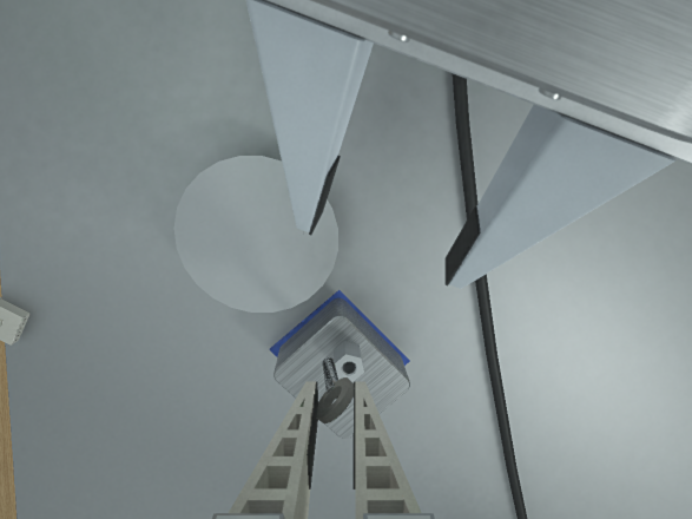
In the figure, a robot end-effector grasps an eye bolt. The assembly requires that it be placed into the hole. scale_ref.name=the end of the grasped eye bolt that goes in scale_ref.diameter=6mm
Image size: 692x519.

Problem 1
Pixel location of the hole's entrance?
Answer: (349, 368)
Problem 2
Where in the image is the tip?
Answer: (328, 362)
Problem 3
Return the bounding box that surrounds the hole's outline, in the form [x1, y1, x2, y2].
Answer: [342, 362, 355, 374]
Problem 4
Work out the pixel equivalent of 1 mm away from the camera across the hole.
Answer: 1.8
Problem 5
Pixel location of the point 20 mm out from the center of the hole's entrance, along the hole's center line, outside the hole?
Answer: (351, 393)
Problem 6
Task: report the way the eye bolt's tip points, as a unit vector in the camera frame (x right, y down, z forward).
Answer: [-0.13, -0.07, 0.99]
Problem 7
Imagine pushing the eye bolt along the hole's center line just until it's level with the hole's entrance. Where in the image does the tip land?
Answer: (328, 361)
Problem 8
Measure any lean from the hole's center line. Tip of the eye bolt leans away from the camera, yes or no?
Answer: Yes
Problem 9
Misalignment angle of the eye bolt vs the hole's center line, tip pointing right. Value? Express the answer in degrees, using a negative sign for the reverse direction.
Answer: -4
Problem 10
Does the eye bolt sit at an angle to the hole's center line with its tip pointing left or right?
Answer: Left
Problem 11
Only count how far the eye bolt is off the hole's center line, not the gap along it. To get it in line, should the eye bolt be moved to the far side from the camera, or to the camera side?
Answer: To the far side from the camera, 4.3 mm.
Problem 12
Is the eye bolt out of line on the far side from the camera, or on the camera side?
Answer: On the camera side, 4.3 mm.
